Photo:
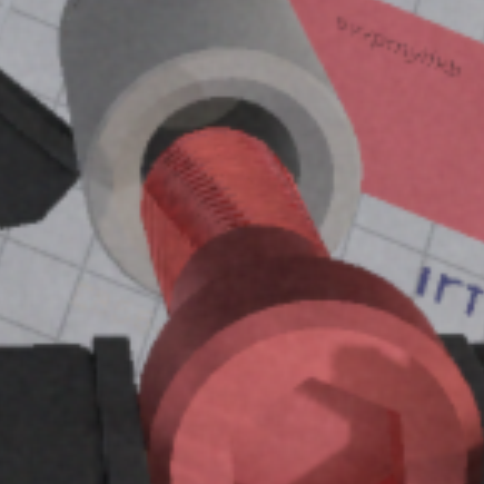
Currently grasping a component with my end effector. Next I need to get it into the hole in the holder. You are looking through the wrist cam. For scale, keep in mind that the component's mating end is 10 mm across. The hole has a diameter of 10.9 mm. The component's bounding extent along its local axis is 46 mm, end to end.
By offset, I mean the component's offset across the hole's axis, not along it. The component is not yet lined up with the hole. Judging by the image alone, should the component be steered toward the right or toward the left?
Toward the right
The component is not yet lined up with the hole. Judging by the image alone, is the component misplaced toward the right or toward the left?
Toward the left
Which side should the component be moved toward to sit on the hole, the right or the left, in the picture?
right
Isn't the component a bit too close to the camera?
Yes
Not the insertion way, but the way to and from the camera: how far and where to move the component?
2.0 mm farther from the camera
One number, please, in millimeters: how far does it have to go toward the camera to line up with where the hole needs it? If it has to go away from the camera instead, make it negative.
-2.0 mm
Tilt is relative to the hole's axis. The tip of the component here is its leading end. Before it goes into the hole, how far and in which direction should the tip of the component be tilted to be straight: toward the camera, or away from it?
5.6° toward the camera
